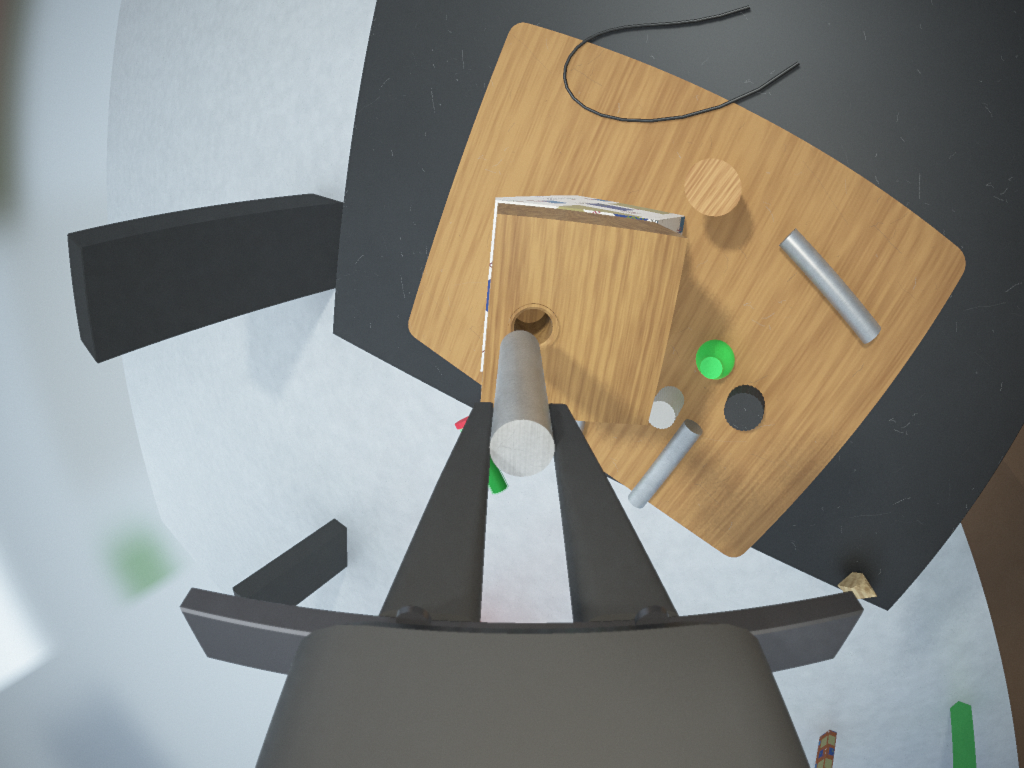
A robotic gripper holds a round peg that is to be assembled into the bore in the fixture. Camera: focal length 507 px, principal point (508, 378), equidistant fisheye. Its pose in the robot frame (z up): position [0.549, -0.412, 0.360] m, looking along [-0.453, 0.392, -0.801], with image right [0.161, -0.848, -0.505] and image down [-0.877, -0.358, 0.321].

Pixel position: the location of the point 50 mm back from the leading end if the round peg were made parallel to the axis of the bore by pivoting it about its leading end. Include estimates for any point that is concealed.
(525, 406)
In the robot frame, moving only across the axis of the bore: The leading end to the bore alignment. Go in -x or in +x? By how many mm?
+x, 3.5 mm
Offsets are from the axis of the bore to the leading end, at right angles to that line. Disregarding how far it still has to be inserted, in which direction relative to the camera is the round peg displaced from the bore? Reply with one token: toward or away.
away
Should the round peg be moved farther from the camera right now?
No
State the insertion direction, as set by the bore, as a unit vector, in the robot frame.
[-0.04, 0.52, -0.85]
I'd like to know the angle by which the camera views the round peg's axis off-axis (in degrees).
17°
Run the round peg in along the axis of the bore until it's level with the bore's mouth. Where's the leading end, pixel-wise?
(518, 333)
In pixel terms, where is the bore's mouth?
(533, 328)
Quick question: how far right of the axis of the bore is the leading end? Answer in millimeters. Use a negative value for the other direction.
-7.2
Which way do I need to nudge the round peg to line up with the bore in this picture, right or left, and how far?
Right, 7.2 mm
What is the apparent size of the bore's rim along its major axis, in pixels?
39 px
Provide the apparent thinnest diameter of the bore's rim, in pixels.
37 px
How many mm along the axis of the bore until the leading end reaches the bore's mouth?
19.5 mm
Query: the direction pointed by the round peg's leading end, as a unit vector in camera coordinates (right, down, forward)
[0.01, -0.35, 0.94]
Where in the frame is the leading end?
(519, 349)
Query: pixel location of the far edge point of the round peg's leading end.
(522, 368)
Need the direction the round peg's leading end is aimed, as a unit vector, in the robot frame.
[-0.12, 0.48, -0.87]
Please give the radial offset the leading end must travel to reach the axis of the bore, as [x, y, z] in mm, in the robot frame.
[3.5, -5.4, -3.5]
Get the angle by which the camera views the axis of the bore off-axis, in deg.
20°
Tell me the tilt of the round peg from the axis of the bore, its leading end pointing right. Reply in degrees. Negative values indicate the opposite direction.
1
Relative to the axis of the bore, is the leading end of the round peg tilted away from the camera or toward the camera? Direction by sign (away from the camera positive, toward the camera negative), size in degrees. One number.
5
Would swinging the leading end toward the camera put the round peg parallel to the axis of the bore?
yes
